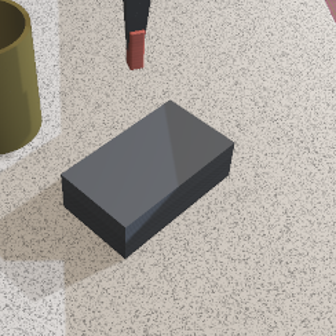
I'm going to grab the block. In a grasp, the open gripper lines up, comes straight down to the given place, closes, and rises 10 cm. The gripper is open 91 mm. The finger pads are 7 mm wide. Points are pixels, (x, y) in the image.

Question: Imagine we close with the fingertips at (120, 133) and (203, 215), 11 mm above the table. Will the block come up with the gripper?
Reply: Yes.
